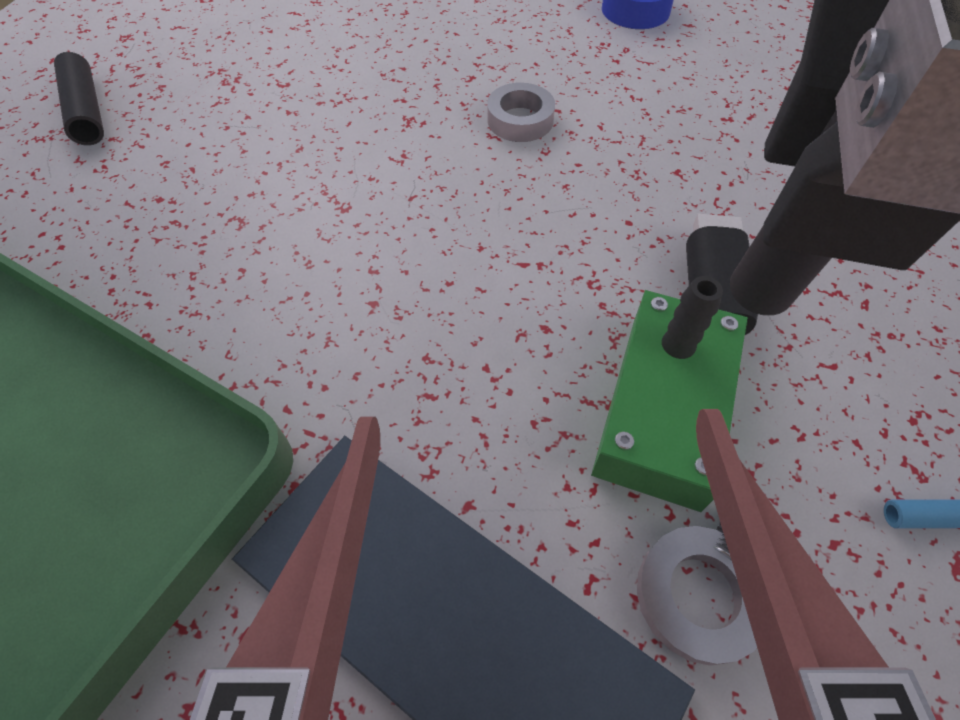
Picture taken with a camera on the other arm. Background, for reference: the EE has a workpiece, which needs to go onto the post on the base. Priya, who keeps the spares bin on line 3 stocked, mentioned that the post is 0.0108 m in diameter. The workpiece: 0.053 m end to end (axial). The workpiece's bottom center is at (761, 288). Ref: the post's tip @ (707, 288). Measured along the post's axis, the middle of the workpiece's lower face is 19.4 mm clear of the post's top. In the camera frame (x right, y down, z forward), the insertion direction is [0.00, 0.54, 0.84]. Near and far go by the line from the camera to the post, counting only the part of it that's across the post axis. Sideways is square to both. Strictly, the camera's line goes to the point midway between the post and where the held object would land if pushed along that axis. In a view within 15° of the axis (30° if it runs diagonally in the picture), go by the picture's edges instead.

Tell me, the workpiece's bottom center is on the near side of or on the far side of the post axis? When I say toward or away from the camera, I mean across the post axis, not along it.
Near side
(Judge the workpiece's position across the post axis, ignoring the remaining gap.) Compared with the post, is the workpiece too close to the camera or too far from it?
Too close
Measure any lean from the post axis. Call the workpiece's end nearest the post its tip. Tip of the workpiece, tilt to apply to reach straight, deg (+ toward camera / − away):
5°
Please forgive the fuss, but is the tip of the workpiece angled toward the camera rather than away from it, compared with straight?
No
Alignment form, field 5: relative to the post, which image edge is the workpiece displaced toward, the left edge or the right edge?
Right edge
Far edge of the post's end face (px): (712, 278)
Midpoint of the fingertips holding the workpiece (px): (830, 200)
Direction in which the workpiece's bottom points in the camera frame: [0.01, 0.45, 0.89]
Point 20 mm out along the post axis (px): (732, 236)
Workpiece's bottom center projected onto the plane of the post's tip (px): (732, 335)
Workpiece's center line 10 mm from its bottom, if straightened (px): (779, 260)
